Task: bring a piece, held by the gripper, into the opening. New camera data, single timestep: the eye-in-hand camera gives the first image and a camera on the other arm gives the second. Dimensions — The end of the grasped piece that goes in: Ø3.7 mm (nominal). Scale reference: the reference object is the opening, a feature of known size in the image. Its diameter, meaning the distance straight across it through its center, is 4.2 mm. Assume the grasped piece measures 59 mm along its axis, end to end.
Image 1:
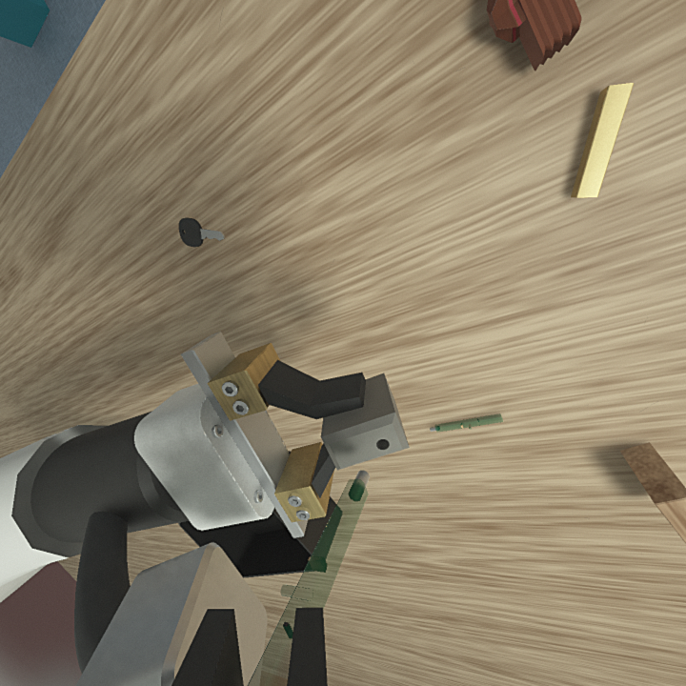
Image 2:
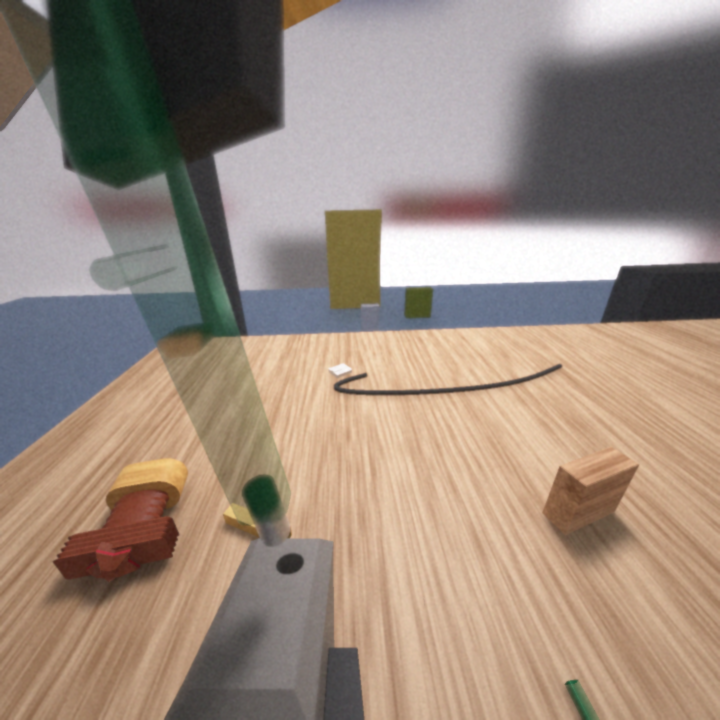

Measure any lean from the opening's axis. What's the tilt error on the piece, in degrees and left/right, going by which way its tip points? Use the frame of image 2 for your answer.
12° right
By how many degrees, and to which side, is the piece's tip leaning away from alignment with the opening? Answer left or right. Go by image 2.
12 degrees, right
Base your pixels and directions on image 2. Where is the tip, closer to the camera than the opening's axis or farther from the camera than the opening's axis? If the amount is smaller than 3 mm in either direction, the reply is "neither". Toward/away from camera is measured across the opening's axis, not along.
closer
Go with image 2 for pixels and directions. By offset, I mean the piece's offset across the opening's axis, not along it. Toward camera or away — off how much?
7.1 mm toward the camera.
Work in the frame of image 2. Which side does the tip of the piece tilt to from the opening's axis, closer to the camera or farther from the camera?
farther
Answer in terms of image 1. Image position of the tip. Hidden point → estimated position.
[363, 475]
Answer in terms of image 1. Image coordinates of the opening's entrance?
[382, 444]
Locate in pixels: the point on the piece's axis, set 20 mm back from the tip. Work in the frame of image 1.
[338, 533]
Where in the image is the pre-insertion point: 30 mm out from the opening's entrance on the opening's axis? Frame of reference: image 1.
[398, 529]
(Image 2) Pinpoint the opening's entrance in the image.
[290, 563]
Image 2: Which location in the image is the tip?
[276, 532]
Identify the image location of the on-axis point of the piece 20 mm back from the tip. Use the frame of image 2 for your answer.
[225, 403]
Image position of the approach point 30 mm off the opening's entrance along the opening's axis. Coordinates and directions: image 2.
[284, 371]
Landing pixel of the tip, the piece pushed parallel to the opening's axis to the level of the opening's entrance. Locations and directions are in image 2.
[278, 606]
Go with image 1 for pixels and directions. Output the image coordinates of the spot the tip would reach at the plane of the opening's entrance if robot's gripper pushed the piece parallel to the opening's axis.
[361, 451]
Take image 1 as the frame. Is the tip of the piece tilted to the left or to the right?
The tip is tilted to the right.
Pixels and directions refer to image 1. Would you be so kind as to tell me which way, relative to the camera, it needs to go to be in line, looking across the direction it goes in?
Toward the camera
